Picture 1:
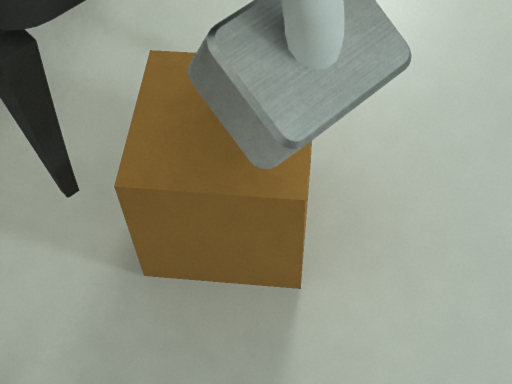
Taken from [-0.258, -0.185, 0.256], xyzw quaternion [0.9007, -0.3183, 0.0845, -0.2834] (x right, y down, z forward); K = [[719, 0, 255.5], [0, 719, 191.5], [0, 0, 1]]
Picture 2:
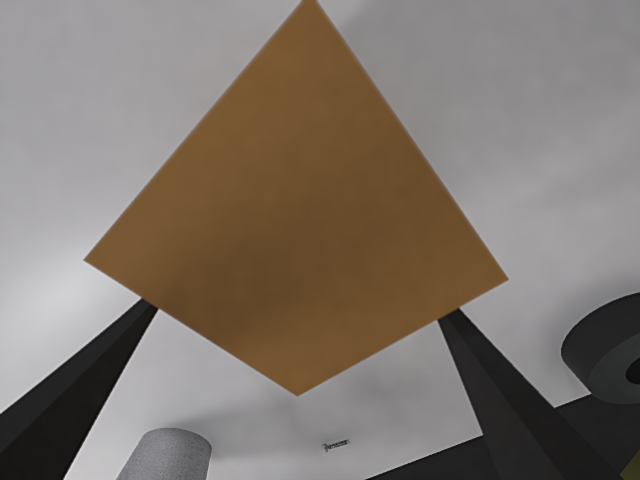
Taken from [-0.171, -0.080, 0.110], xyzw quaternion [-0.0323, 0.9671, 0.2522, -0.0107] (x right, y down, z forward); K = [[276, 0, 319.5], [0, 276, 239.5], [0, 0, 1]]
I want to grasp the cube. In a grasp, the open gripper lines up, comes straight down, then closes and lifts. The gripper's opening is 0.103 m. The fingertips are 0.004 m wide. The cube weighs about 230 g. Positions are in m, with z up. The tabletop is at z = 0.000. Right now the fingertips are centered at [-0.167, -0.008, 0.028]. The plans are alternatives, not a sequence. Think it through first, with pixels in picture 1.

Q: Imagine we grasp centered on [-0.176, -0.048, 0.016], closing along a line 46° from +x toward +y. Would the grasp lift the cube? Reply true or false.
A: Open fingertips: [202, 325] and [234, 108]
Their height above the table: 0.016 m
Way in: clear.
The fingers overlap it by 0.047 m from their tips.
Width at the pads: 0.062 m
Once gripped, the pads press on it head-on.
Weight: about 230 g
Center of mass: [226, 172], 0.003 m horizontally from the middle of where it's gripped
The pads can hold that.
Answer: true

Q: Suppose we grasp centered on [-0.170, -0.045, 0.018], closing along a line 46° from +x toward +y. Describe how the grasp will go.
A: Open fingertips: [211, 305] and [241, 93]
Their height above the table: 0.018 m
Way in: clear.
The fingers overlap it by 0.045 m from their tips.
Width at the pads: 0.062 m
Once gripped, the pads press on it head-on.
Weight: about 230 g
Center of mass: [226, 172], 0.001 m horizontally from the middle of where it's gripped
The pads can hold that.
Answer: It's held firmly, and lifts cleanly.

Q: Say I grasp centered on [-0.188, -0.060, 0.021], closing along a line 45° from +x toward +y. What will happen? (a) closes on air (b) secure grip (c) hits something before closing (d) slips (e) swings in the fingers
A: Open fingertips: [190, 364] and [229, 130]
Their height above the table: 0.021 m
Way in: a finger hits the cube at [219, 60].
Answer: c

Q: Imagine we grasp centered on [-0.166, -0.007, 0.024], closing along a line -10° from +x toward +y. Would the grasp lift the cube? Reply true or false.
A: Open fingertips: [64, 167] and [285, 73]
Their height above the table: 0.024 m
Way in: clear.
The fingers overlap it by 0.039 m from their tips.
They meet a corner or a slope.
That's too steep for friction to hold.
Answer: false
